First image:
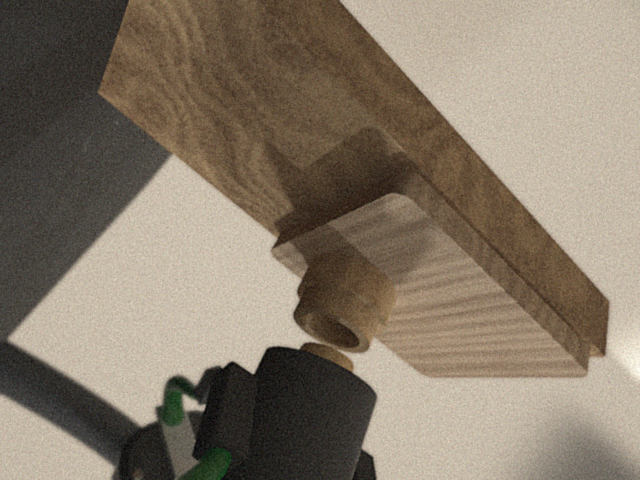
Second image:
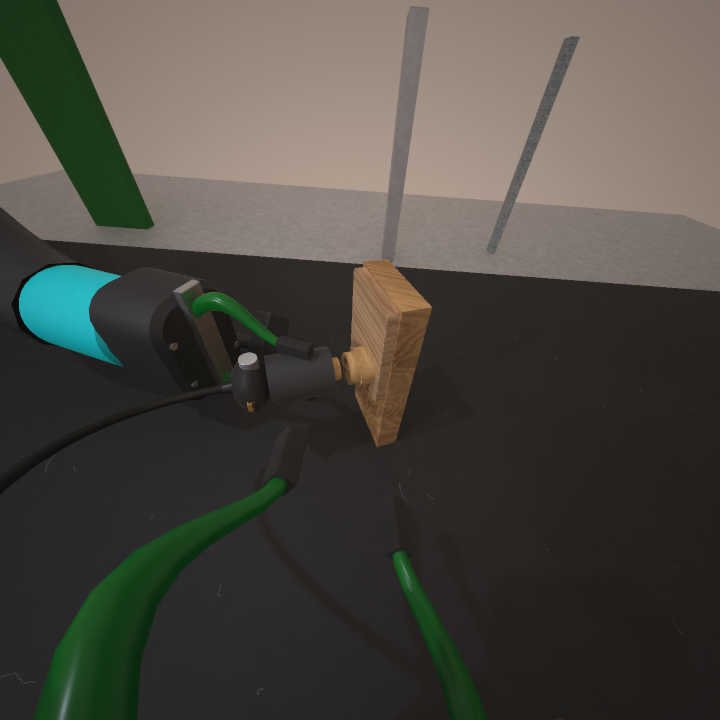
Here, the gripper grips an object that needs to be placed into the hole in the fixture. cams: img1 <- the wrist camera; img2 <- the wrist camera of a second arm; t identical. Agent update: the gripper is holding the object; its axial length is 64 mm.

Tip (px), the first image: [327, 355]
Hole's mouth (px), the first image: [330, 331]
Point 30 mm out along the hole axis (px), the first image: [278, 444]
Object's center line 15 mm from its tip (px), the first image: [305, 411]
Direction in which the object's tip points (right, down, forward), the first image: [0.37, -0.77, 0.51]
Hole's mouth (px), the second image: [346, 369]
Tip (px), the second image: [338, 368]
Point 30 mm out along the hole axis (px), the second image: [301, 378]
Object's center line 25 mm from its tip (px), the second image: [300, 375]
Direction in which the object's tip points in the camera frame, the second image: [0.94, -0.16, 0.29]
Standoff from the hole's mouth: 5.5 mm
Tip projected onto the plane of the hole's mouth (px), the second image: [346, 366]
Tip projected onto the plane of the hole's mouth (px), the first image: [336, 337]
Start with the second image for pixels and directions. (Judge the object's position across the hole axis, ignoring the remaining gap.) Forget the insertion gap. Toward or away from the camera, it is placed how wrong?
Too much toward the camera
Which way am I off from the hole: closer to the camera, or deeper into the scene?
Closer to the camera.
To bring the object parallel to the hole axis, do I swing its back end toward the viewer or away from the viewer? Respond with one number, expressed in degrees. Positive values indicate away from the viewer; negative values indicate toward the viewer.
1.1
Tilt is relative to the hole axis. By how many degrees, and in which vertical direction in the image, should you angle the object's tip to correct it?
1.7° up
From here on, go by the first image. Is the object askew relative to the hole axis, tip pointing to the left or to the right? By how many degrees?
1.9° left
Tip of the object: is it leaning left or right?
Left.
